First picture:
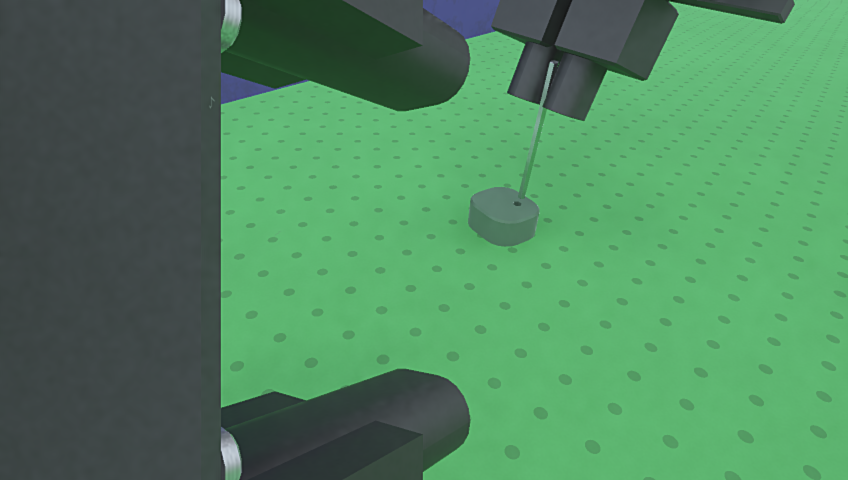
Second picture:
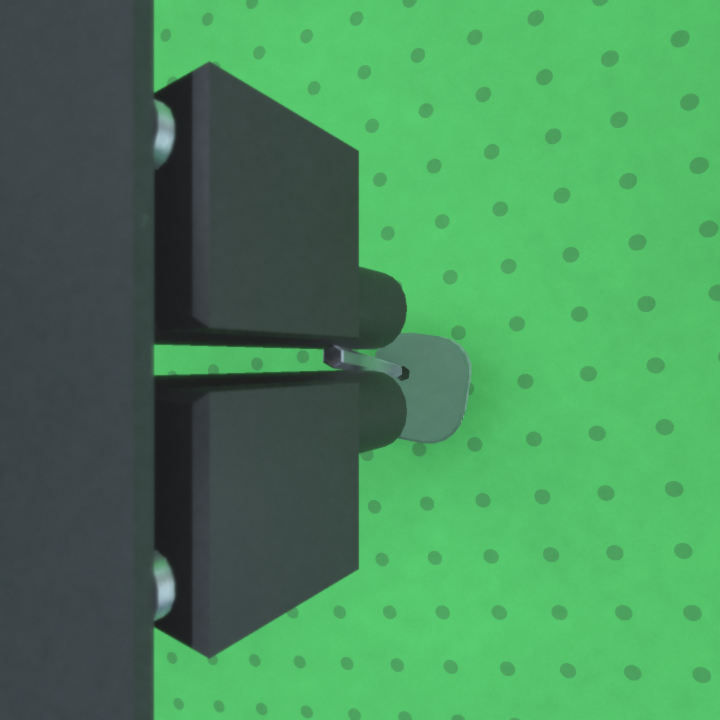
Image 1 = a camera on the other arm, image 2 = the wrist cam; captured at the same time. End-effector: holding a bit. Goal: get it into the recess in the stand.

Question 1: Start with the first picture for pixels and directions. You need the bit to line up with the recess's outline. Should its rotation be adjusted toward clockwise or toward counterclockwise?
It should be adjusted toward clockwise.

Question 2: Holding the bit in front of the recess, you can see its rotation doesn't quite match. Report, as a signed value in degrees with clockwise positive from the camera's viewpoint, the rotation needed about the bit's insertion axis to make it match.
+8.6 degrees

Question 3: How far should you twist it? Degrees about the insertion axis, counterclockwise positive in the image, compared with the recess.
-8.6

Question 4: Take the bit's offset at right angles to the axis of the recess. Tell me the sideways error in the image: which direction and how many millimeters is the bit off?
Right, 1 mm

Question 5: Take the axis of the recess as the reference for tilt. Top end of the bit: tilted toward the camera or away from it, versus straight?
Toward

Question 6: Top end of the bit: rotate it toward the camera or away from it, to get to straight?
Away

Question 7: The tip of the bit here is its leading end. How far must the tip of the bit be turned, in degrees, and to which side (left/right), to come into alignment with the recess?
2.8 degrees, right

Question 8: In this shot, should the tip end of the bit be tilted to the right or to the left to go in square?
It should be tilted to the right.

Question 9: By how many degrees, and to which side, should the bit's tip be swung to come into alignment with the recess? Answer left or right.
2.8 degrees, right
